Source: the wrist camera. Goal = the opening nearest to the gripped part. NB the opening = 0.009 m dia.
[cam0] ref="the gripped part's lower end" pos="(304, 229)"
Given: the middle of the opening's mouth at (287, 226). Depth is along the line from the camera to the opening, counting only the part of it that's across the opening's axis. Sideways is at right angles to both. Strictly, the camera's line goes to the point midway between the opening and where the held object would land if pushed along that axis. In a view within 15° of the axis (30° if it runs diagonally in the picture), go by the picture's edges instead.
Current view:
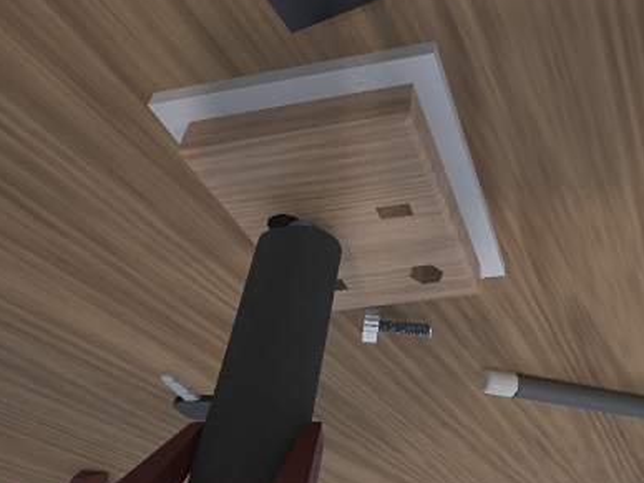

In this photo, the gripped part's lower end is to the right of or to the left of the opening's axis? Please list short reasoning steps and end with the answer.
Tip at (304, 229), opening at (287, 226)
Gap along the axis ≈ 0.1 mm
Pushed straight in, it lands at (304, 229)
Its miss has a component of 17.9 px to the right
Scale that way ≈ 4.15 px/mm
Offset = 17.9 / 4.15 = 4.3 mm
So: right
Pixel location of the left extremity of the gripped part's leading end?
(288, 226)
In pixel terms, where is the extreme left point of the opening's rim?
(268, 222)
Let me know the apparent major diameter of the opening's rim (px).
37 px
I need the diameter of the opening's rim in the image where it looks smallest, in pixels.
21 px
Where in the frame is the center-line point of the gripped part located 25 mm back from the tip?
(284, 316)
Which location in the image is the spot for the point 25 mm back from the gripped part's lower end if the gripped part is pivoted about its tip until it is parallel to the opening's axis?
(284, 316)
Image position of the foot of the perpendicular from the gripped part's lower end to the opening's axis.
(286, 226)
